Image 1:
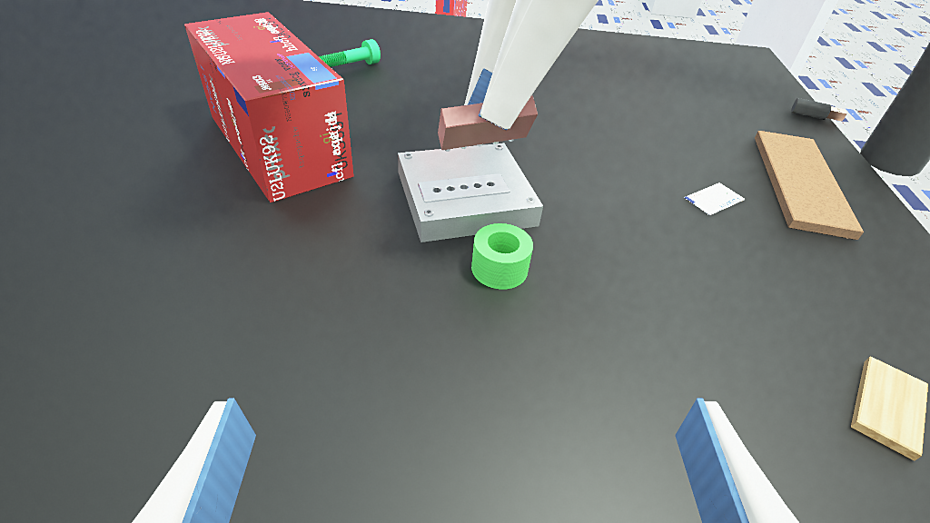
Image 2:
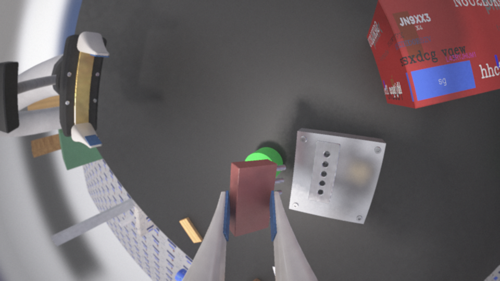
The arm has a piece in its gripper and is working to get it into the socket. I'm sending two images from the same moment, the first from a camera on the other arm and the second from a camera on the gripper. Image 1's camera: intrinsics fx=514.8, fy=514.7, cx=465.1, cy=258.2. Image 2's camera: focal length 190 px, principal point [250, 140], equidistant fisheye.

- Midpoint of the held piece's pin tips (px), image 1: [479, 143]
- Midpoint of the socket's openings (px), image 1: [464, 186]
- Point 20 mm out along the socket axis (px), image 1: [466, 156]
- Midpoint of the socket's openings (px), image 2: [323, 174]
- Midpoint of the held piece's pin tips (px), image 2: [280, 192]
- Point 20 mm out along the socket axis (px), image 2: [320, 185]
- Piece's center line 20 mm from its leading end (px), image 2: [251, 198]
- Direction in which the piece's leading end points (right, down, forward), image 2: [0.87, -0.03, 0.50]
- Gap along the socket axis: 40.6 mm
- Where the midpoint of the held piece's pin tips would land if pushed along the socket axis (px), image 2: [297, 168]
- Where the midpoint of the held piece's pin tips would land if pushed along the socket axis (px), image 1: [473, 209]

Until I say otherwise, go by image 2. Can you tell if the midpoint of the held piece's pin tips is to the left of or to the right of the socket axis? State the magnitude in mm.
20.5 mm left

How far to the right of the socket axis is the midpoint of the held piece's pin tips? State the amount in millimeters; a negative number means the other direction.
-20.5

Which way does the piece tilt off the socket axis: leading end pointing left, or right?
Right

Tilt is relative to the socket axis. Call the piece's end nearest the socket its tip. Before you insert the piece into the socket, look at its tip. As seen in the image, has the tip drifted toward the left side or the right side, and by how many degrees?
The right side, 33 degrees

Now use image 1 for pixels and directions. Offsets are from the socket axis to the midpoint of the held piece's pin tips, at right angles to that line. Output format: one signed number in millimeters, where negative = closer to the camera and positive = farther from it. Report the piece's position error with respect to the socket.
-20.4

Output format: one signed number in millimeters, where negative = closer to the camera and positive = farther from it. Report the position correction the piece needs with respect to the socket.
20.4
